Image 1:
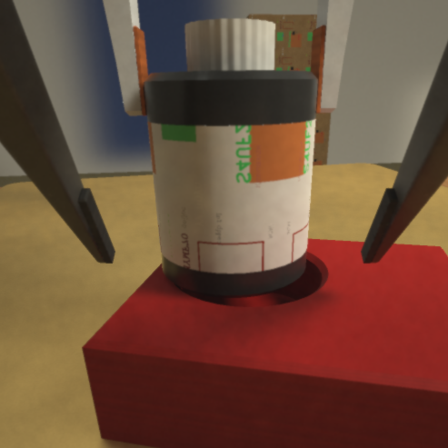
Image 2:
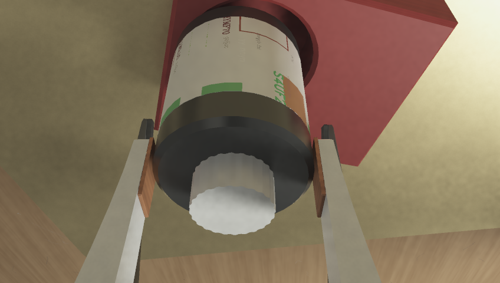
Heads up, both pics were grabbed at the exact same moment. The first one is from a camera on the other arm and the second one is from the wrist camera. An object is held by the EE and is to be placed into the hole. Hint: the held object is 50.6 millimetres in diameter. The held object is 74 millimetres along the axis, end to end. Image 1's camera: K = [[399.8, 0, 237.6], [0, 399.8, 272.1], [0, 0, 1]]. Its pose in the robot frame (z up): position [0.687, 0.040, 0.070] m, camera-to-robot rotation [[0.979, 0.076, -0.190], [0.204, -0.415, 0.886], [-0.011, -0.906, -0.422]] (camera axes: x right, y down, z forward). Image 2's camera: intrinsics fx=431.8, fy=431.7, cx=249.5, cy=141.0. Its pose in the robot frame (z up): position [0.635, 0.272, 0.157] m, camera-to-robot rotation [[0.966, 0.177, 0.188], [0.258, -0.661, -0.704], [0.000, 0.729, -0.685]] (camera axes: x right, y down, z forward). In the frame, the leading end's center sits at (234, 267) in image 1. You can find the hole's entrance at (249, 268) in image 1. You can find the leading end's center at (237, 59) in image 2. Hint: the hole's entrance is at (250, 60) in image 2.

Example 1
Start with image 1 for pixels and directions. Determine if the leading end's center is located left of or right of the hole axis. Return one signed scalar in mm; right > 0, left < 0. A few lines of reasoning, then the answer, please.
Leading end at (234, 267), hole at (249, 268)
Gap along the axis ≈ 0.4 mm
Pushed straight in, it lands at (234, 268)
Its miss has a component of 14.9 px left
Scale that way ≈ 2.78 px/mm
Offset = 14.9 / 2.78 = 5.4 mm
So: -5.4
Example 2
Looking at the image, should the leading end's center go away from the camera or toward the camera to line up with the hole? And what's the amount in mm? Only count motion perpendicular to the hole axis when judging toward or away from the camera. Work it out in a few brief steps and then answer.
Image 1: leading end at (234, 267), hole at (249, 268)
Image 2: leading end at (237, 59), hole at (250, 60)
Let g be the gap along the axis, d the offset away from image 1's camera, and s the offset to the right in image 1
s ≈ -5.4 mm
In image 1 it looks 0.4 mm out along the axis: 0.91 g + 0.41 d + 0.01 s = 0.4
In image 2 it looks -0.3 mm out along the axis: 0.59 g - 0.81 d + 0.05 s = -0.3
Solving: g = 0.4 mm, d = 0.3 mm
So: toward, 0.3 mm
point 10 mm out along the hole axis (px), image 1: (249, 242)
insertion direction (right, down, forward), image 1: [0.01, 0.91, 0.42]
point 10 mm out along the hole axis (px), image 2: (250, 75)
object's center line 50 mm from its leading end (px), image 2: (234, 150)
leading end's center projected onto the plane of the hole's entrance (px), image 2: (237, 59)
